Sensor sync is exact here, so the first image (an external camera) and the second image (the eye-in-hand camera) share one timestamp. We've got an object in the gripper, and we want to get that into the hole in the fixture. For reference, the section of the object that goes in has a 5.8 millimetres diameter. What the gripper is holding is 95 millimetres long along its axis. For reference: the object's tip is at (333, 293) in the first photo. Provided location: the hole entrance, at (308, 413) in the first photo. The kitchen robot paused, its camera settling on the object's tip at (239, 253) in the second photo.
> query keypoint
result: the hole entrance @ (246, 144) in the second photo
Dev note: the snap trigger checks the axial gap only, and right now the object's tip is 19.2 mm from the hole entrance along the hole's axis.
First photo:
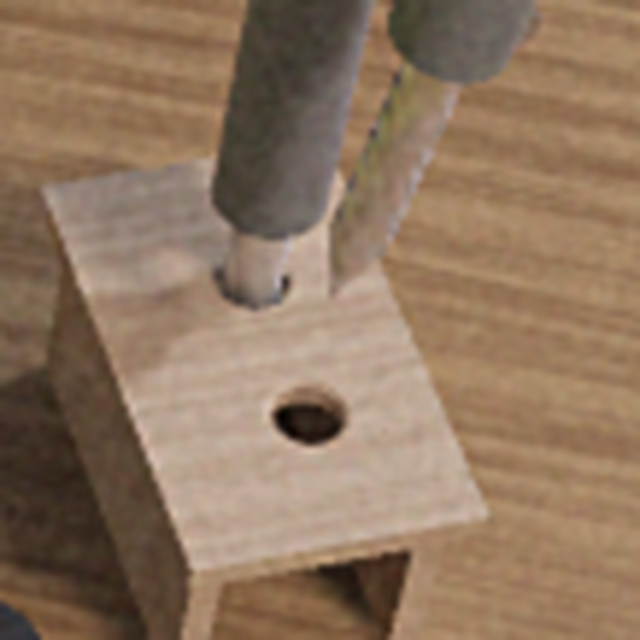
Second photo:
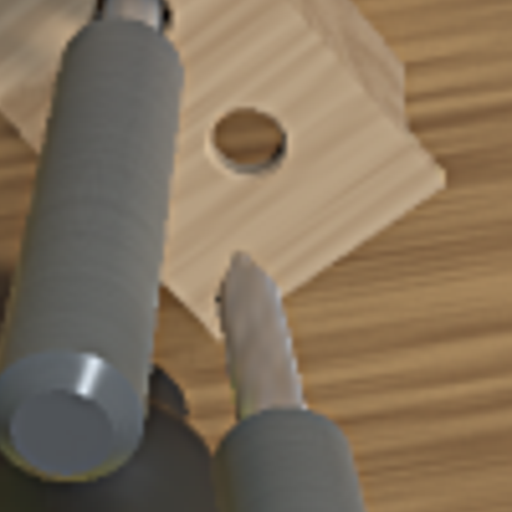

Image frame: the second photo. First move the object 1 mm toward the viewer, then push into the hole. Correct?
Not yet. Swing the object's back end 7° to the left and 3° away from the viewer, pivoting on its tip. Then make that move, and guide it straight in.
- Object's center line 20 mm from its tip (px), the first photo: (395, 156)
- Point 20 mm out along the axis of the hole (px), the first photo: (338, 279)
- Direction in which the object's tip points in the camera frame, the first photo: [-0.13, 0.56, 0.81]
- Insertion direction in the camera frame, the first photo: [0.00, 0.59, 0.81]
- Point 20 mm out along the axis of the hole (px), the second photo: (239, 246)
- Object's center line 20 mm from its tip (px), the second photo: (261, 362)
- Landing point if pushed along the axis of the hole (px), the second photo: (245, 155)
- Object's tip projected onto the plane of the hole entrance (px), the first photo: (303, 421)
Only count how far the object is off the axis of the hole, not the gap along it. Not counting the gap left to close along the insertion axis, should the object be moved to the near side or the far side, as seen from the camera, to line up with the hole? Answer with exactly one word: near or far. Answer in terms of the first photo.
far
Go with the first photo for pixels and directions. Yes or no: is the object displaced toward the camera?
Yes
